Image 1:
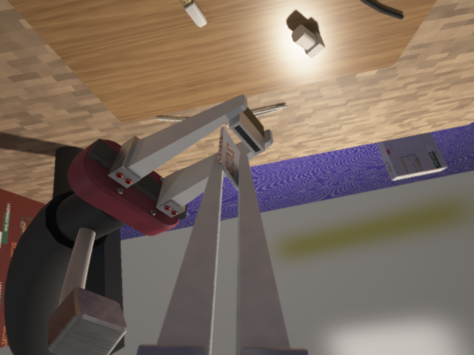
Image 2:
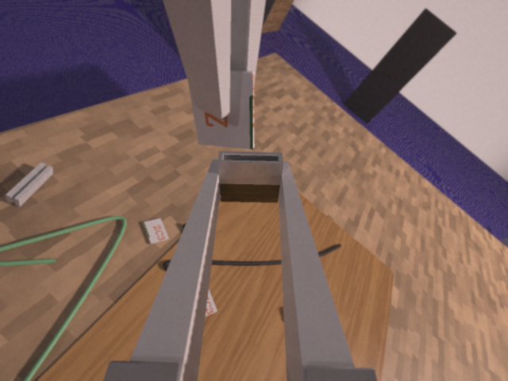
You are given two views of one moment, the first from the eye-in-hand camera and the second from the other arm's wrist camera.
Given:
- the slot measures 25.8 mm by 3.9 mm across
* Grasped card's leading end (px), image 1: (231, 141)
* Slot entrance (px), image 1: (247, 139)
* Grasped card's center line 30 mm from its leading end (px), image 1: (230, 175)
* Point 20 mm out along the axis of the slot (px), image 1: (247, 160)
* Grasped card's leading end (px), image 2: (226, 145)
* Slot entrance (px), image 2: (250, 157)
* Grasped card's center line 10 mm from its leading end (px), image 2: (224, 125)
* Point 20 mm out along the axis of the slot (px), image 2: (252, 120)
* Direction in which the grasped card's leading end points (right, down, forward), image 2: [0.00, 0.73, 0.69]
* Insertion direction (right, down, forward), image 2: [-0.04, 0.69, 0.73]
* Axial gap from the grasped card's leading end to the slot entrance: 9.7 mm
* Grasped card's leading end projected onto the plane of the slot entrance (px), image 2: (226, 162)
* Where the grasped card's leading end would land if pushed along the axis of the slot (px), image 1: (232, 131)
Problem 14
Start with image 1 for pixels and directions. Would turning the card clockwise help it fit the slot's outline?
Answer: No.
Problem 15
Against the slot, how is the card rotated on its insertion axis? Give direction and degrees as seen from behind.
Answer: Clockwise 10°
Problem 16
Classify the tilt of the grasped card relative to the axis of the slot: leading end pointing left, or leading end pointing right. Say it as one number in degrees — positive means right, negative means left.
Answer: -1
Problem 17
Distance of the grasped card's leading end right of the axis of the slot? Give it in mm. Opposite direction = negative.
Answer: -10.1
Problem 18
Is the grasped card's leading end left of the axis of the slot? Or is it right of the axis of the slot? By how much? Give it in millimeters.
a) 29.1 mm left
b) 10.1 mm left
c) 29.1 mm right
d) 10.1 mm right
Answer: b
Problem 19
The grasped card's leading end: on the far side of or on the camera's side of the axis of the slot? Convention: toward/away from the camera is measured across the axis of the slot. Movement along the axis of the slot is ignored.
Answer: Camera's side
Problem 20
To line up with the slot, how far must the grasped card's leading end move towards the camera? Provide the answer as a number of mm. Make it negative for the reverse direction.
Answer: -5.9
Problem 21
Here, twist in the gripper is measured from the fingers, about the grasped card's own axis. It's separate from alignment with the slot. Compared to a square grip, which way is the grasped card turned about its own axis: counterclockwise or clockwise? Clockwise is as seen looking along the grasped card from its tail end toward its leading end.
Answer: Counterclockwise
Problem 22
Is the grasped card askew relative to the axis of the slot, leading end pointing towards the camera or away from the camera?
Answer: Away
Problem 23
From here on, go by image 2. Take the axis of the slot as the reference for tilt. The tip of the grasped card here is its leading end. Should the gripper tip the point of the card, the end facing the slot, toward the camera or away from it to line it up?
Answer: Away from it
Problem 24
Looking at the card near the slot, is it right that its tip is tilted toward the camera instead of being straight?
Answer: Yes
